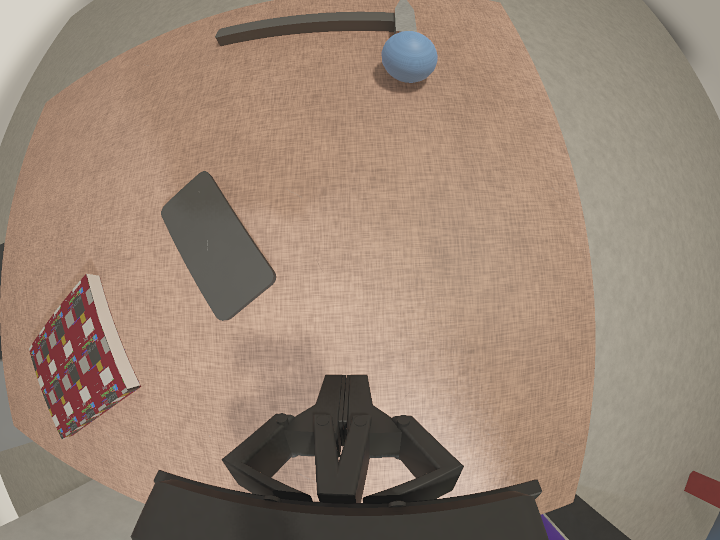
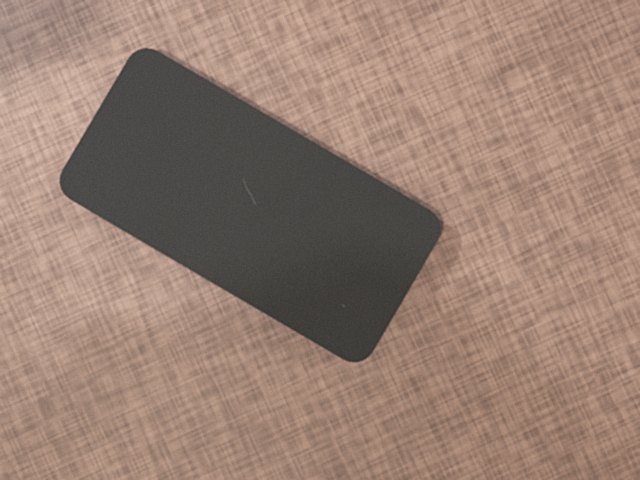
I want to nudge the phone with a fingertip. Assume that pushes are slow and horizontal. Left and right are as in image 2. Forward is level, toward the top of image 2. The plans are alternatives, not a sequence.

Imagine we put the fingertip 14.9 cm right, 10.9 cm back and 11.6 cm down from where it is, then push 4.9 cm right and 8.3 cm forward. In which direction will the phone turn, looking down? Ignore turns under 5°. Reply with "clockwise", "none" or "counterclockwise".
counterclockwise

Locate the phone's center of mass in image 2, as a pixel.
[251, 205]

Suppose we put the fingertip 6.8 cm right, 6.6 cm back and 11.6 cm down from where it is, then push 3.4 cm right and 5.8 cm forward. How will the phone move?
It slides, and turns clockwise by about 20° (seen from above).

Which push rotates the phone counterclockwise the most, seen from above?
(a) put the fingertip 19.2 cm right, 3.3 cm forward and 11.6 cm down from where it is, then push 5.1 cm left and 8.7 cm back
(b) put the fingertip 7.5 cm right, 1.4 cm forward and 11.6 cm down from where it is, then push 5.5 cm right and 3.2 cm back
(a)
